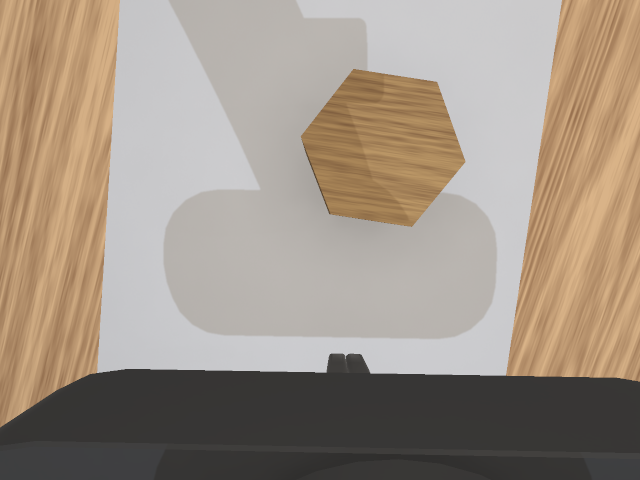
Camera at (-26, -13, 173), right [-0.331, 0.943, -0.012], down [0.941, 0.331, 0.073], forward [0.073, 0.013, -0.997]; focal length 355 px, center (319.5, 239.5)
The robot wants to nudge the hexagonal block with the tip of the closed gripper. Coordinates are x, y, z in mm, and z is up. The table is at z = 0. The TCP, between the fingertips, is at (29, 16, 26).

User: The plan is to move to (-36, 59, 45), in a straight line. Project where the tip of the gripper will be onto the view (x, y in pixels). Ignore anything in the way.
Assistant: (521, 253)

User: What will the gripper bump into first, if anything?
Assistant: Nothing

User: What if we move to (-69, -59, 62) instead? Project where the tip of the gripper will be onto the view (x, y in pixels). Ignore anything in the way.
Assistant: (226, 29)
